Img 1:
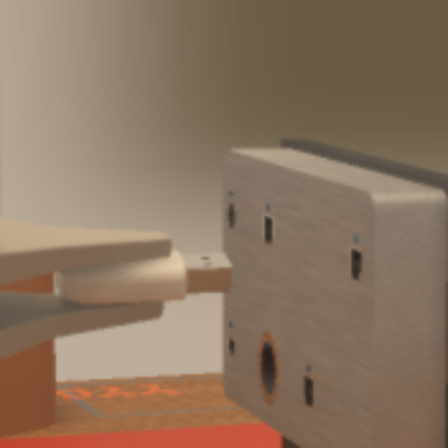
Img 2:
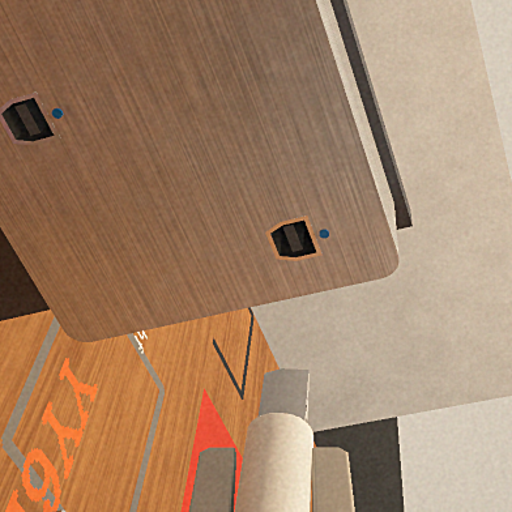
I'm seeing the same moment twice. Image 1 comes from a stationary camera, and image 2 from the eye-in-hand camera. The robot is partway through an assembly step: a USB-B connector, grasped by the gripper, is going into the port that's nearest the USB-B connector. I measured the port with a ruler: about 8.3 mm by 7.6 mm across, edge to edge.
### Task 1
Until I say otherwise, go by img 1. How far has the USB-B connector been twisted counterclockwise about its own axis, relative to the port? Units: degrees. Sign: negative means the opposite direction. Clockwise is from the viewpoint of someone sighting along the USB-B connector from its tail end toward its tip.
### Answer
-18

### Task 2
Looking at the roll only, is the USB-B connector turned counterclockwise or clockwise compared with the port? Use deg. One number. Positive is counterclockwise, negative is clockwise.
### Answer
-18

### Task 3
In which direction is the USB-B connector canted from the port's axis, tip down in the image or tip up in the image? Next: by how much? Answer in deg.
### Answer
0°

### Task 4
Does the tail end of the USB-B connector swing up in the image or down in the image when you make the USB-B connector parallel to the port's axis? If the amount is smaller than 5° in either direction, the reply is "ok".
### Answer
ok

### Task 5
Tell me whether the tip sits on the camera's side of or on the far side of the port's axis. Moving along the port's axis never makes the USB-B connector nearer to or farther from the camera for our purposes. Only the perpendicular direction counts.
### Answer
Camera's side

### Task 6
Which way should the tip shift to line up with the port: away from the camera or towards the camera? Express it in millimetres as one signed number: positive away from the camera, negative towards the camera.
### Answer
4.6

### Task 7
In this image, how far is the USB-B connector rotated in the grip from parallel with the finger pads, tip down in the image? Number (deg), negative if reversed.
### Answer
-4

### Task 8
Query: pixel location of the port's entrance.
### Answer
[356, 265]

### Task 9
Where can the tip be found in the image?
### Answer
[228, 273]

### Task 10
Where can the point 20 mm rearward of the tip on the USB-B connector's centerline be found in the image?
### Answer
[148, 276]

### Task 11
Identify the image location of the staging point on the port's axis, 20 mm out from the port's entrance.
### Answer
[279, 267]

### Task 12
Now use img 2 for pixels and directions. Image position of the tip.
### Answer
[286, 385]

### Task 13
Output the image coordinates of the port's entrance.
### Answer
[292, 240]

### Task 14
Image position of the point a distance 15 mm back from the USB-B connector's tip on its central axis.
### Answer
[278, 459]

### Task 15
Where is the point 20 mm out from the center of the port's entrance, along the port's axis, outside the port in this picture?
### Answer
[285, 306]

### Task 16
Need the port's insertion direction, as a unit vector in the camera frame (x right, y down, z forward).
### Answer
[0.05, -0.50, 0.86]

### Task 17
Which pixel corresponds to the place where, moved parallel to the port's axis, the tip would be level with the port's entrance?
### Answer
[298, 259]

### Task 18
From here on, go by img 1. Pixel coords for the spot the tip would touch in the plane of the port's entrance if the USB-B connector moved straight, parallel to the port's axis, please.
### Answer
[361, 268]

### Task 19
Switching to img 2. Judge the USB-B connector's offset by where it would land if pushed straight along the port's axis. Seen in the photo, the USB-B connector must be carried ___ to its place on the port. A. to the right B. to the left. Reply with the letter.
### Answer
B

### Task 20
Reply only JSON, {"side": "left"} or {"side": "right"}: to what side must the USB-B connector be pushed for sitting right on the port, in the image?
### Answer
{"side": "left"}
